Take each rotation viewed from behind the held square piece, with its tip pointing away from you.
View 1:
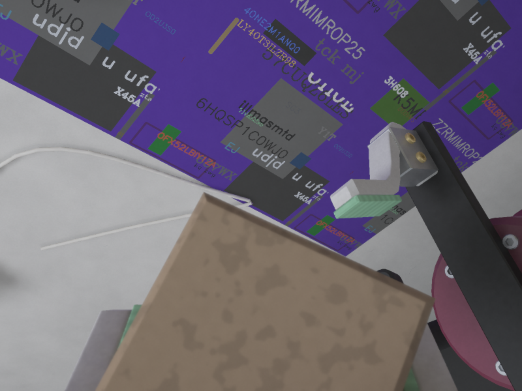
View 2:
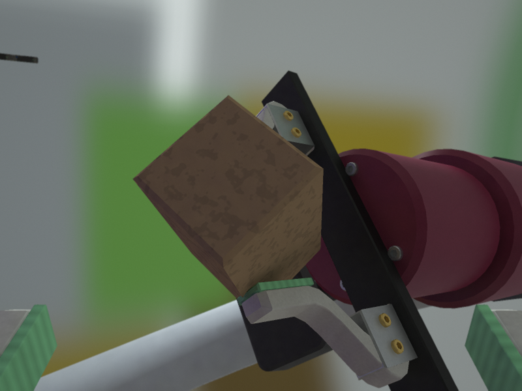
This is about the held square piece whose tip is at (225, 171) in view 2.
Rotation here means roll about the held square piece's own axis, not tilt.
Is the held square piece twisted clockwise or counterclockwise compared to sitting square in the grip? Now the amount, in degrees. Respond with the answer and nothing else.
clockwise, 25.7°
